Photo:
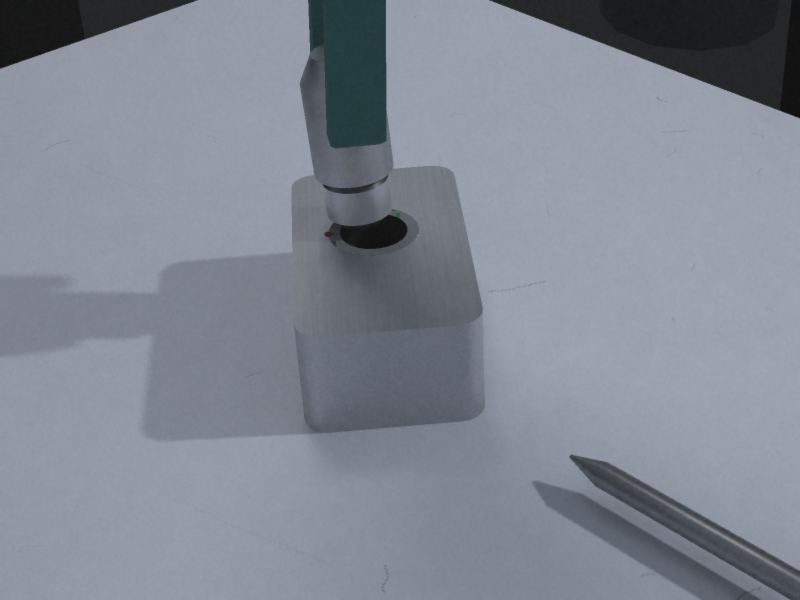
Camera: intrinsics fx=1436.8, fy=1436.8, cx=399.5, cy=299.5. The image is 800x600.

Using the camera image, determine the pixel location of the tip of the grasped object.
(361, 218)

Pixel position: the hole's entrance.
(373, 231)

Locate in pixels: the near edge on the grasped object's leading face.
(361, 229)

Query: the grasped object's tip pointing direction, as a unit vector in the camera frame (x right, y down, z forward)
[0.11, 0.84, 0.52]

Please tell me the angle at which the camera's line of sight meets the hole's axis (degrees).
59 degrees

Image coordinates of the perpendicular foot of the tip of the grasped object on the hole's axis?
(373, 225)

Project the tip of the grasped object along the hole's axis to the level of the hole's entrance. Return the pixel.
(361, 223)

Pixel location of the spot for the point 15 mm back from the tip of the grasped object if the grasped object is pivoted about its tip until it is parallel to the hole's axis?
(357, 166)

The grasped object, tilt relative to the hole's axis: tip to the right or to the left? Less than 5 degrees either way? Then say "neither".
neither

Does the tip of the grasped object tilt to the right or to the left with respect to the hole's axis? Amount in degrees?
Right, 3 degrees

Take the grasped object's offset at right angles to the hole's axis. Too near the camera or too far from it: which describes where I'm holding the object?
Too far from it.

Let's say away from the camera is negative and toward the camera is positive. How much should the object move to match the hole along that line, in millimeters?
+4.1 mm

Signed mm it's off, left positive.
3.0 mm

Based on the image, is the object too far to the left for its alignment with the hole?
Yes

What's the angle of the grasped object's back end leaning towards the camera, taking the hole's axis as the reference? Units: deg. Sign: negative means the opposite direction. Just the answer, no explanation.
-2
